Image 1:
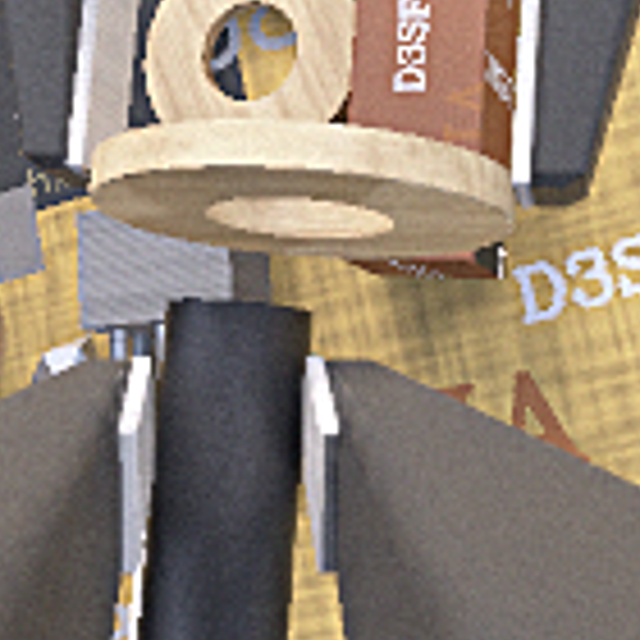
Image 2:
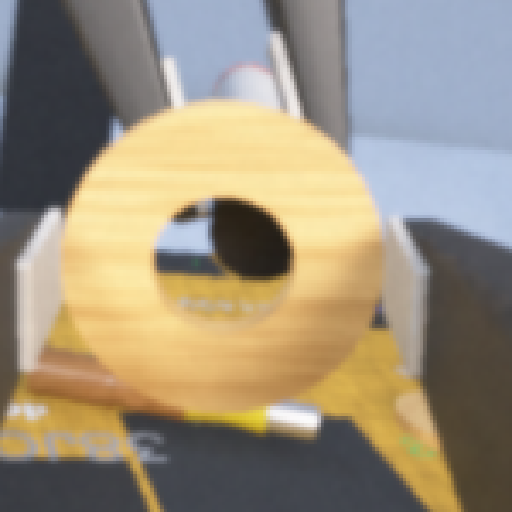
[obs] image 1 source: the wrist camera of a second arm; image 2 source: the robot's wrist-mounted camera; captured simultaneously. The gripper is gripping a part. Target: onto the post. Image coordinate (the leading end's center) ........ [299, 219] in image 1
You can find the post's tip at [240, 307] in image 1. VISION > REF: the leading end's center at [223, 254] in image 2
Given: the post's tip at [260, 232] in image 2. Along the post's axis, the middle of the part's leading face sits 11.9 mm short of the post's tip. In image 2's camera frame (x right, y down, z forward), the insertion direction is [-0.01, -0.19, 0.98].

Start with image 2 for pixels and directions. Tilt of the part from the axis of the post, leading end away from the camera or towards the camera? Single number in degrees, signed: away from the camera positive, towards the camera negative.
-2

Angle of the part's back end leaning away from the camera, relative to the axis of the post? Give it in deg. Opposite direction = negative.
2
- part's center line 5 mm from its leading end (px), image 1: [302, 181]
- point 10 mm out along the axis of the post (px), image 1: [246, 230]
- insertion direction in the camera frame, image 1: [-0.08, 0.99, -0.12]
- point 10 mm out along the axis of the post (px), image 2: [262, 248]
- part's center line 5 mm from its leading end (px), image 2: [223, 264]
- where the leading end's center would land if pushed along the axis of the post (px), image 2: [223, 235]
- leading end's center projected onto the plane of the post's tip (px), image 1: [292, 311]
